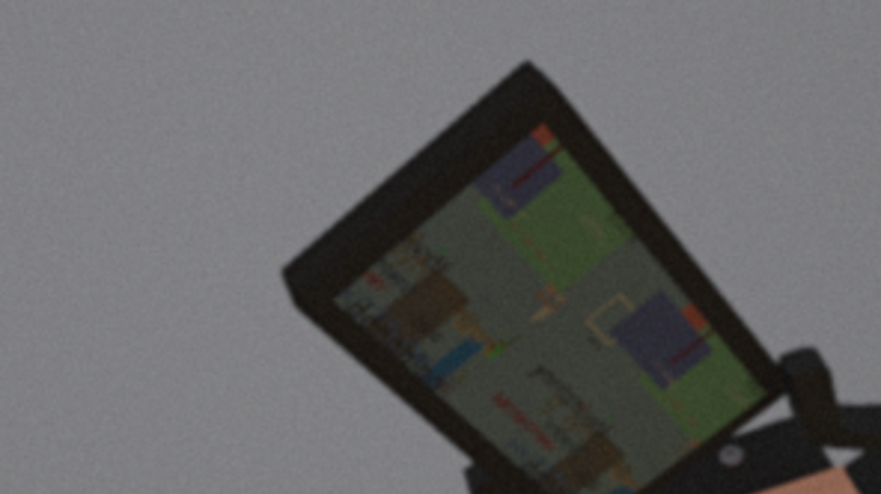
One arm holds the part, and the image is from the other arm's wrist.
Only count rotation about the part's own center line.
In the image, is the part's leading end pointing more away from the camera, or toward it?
Toward
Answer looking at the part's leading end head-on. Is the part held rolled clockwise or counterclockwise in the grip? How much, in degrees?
Counterclockwise, 11°
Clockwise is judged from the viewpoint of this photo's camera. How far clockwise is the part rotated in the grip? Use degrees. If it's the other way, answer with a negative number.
-11
